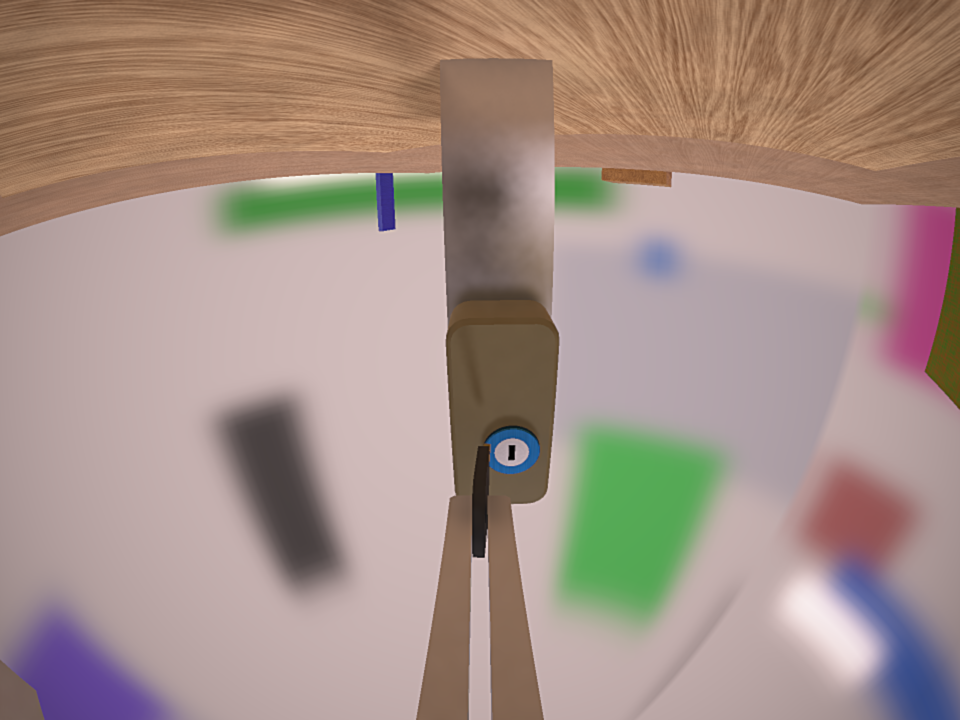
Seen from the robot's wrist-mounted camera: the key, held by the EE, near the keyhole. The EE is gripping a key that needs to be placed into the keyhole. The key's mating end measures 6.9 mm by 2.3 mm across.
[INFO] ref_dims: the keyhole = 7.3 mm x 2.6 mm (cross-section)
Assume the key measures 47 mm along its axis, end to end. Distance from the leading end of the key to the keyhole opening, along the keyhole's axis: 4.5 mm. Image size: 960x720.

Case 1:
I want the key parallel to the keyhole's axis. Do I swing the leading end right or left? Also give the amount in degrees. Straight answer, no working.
left, 3°

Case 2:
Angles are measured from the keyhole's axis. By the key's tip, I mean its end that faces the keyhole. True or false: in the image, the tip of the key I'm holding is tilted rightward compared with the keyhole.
True

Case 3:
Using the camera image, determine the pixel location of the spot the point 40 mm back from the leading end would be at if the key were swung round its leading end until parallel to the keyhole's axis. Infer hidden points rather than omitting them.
(489, 527)

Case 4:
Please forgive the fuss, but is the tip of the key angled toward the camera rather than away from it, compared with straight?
No

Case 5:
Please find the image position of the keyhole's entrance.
(511, 452)

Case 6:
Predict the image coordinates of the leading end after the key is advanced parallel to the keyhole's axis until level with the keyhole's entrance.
(487, 439)

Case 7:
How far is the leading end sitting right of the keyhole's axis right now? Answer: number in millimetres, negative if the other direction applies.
-8.8

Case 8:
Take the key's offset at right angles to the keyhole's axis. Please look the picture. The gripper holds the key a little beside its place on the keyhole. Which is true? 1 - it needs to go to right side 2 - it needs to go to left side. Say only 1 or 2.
1

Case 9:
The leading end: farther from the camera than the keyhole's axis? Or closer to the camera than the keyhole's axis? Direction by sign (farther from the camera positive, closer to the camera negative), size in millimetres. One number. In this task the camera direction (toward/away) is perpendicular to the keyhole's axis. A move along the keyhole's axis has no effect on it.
-7.0

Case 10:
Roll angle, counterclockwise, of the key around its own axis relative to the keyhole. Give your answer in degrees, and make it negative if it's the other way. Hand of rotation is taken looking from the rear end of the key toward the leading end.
-1

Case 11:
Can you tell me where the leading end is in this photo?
(487, 446)

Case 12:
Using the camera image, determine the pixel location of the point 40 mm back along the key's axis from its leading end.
(480, 515)

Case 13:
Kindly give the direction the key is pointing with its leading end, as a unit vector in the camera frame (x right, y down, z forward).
[0.07, -0.28, 0.96]

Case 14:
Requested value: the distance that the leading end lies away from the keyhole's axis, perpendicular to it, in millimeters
11.2 mm
